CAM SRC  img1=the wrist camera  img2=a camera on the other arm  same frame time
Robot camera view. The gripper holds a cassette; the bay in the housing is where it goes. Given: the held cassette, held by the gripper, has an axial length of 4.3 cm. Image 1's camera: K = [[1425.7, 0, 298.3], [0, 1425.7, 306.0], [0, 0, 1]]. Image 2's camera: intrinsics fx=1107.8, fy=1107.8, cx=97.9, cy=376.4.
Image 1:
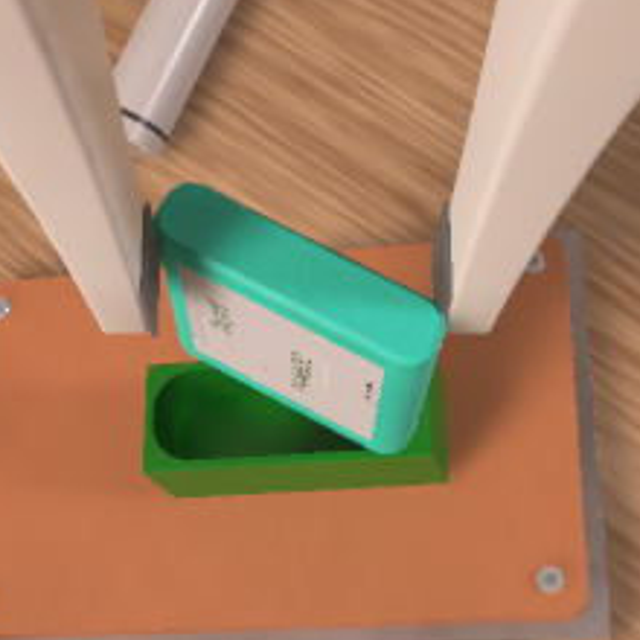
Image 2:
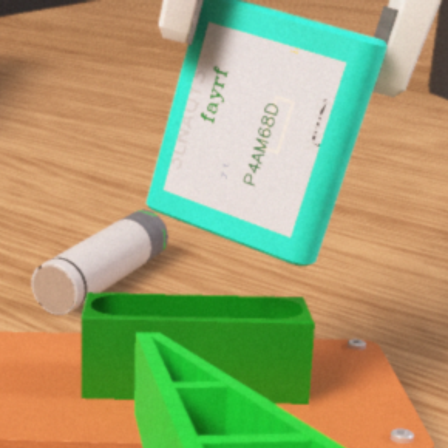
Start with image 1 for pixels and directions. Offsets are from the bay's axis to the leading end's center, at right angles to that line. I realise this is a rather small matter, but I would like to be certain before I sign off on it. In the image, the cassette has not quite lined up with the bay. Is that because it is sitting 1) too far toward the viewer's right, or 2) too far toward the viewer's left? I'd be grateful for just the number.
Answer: 1
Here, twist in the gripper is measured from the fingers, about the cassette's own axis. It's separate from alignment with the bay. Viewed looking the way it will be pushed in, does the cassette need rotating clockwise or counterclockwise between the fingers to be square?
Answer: counterclockwise
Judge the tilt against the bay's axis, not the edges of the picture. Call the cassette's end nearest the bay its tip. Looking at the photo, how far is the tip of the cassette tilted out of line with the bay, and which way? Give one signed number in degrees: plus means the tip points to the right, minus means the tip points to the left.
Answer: -13.5°
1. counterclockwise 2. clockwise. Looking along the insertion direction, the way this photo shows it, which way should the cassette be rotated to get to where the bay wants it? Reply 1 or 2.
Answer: 1
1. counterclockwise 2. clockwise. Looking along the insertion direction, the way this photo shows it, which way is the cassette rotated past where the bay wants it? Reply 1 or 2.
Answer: 2
